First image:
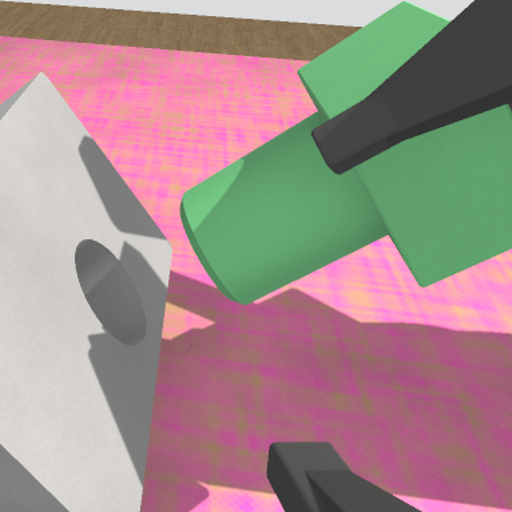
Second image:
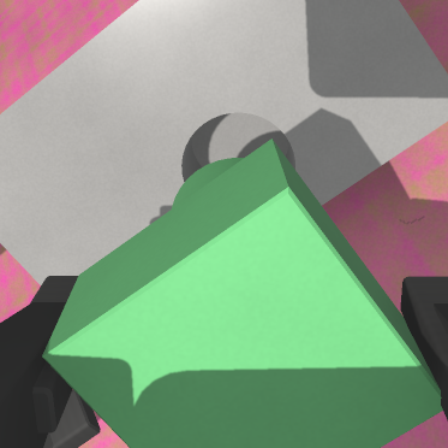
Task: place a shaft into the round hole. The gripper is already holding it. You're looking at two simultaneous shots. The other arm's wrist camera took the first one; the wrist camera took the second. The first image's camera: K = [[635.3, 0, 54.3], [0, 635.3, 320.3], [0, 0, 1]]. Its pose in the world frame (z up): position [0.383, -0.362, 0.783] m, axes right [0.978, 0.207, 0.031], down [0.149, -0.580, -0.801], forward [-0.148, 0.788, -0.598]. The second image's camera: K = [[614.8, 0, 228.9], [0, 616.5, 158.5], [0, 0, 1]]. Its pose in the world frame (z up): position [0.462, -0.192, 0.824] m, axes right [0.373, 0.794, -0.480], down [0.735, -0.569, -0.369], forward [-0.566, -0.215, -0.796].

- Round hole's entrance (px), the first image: [112, 291]
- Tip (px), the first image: [209, 252]
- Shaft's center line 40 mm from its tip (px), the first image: [381, 157]
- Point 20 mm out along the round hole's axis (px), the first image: [179, 255]
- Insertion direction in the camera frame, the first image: [-0.76, 0.41, 0.50]
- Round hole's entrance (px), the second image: [238, 168]
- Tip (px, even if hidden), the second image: [237, 218]
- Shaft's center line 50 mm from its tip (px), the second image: [248, 347]
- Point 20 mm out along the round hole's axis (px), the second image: [237, 196]
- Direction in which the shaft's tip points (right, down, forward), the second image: [-0.02, -0.29, 0.96]
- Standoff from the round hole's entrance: 27 mm
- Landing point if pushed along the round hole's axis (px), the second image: [239, 177]
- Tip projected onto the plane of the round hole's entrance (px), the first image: [116, 301]

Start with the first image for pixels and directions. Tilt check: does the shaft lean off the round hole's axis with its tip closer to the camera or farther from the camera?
Closer

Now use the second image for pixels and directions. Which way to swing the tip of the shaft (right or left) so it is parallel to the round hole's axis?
Right

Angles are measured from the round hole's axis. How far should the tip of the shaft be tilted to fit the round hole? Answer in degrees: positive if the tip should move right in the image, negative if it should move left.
+3°
